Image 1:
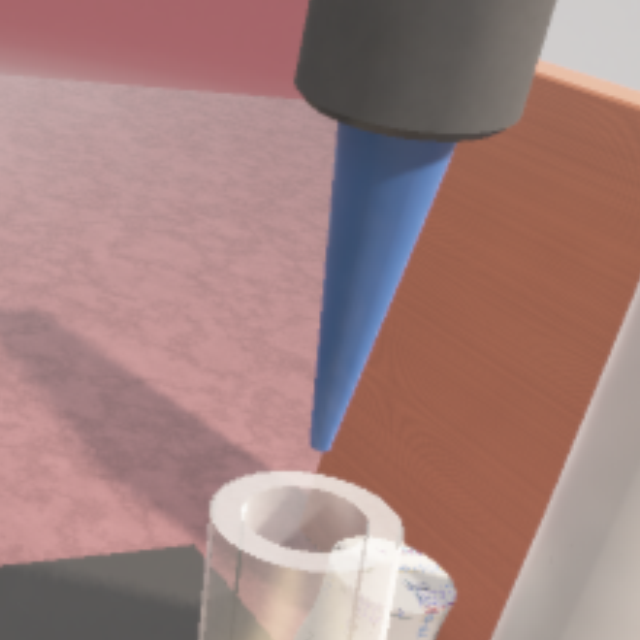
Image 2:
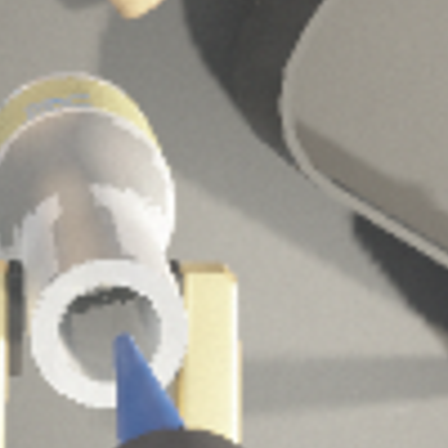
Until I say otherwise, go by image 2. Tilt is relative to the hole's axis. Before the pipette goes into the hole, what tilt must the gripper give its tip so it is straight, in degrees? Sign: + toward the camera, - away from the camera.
-8°

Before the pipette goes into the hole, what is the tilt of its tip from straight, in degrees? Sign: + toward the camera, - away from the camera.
+8°

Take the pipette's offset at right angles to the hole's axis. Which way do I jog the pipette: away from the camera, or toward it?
away

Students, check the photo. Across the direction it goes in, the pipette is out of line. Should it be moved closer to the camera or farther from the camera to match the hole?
Farther

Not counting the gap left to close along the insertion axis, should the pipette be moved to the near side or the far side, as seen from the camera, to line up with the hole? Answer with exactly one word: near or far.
far

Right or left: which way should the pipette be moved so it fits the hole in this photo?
left
